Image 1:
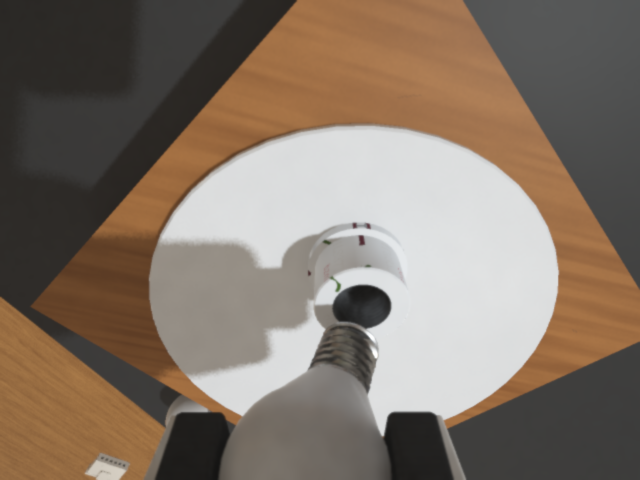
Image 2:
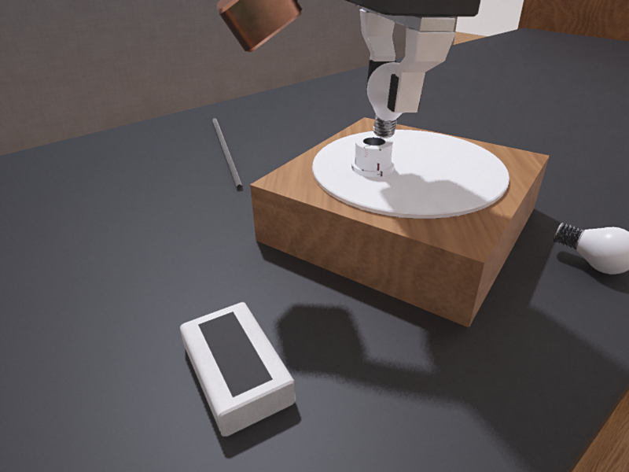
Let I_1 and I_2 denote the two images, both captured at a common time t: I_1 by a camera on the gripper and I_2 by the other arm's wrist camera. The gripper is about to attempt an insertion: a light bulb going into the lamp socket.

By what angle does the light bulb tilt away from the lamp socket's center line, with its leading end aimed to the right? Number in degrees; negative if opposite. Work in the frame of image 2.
-5
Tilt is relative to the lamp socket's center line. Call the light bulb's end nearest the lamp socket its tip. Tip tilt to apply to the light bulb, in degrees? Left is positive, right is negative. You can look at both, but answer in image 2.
-5°
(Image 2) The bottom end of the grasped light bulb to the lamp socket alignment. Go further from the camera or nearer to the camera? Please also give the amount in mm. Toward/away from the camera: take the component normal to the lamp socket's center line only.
0.9 mm further
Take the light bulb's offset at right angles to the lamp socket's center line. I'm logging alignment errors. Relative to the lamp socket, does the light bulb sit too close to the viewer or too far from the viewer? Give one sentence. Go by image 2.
It sits too close to the viewer.
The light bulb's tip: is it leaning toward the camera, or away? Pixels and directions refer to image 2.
away
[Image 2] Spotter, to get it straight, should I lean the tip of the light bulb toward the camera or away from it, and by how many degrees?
Toward the camera, 17°
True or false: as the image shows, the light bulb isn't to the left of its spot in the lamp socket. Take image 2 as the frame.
True
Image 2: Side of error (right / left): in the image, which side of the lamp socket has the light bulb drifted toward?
Right
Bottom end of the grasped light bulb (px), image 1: x=350, y=343
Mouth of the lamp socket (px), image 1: x=361, y=307
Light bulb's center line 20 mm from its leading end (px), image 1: x=325, y=416
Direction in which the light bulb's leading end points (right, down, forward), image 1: [0.31, -0.48, 0.82]
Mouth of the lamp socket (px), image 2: x=374, y=141
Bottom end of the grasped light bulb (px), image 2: x=383, y=131
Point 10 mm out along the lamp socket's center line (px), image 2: x=375, y=126
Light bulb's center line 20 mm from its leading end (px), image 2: x=388, y=104
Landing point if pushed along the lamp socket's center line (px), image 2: x=383, y=142
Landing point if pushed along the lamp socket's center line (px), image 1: x=349, y=322
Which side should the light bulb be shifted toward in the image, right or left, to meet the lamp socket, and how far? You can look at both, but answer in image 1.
Right, 3.5 mm
